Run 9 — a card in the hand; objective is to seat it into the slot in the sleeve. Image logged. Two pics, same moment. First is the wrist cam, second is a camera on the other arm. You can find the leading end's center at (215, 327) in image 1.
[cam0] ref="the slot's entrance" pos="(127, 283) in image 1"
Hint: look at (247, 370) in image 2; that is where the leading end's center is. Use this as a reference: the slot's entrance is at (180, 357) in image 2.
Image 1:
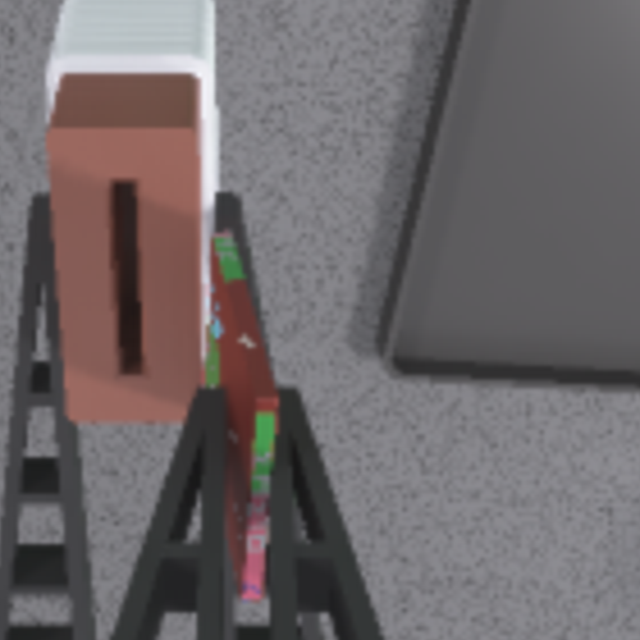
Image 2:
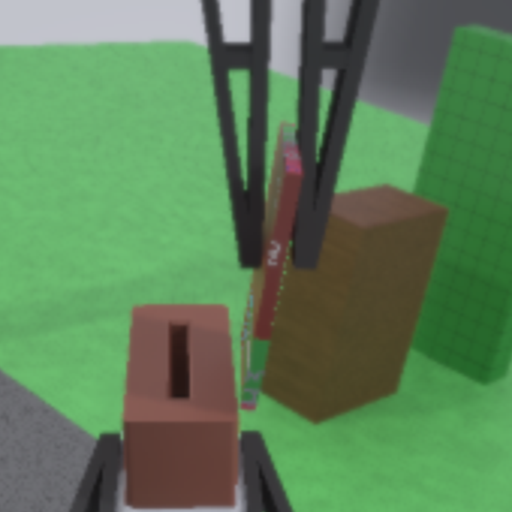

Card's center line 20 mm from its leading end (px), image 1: (241, 431)
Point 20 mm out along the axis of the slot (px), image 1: (116, 387)
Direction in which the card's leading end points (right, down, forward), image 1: [-0.13, -0.54, 0.83]
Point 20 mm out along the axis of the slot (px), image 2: (179, 225)
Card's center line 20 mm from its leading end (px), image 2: (273, 236)
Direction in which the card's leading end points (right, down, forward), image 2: [-0.14, 0.85, 0.51]
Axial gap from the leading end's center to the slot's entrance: 0.5 mm
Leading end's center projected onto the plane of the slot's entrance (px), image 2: (247, 374)
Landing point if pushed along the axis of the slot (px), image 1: (215, 324)
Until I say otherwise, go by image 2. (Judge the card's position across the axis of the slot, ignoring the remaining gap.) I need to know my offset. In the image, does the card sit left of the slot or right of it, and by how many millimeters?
Right of it, 9.7 mm
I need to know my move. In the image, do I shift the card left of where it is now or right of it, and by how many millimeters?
Left of it, 9.7 mm
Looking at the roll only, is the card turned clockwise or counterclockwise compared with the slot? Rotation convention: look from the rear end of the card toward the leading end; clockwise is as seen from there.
Clockwise
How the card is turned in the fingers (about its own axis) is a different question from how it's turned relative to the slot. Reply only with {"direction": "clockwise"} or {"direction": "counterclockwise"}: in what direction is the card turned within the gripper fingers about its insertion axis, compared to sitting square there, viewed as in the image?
{"direction": "clockwise"}
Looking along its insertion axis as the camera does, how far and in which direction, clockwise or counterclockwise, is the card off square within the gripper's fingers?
It's 3° clockwise off square in the fingers.
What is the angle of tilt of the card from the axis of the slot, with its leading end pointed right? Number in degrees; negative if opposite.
-8
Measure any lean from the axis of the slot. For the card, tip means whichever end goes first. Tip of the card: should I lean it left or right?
Right.
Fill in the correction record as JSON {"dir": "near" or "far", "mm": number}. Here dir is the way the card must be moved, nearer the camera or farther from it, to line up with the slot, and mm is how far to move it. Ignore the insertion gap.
{"dir": "far", "mm": 5.0}
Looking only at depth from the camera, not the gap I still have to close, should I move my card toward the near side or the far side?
Toward the far side.
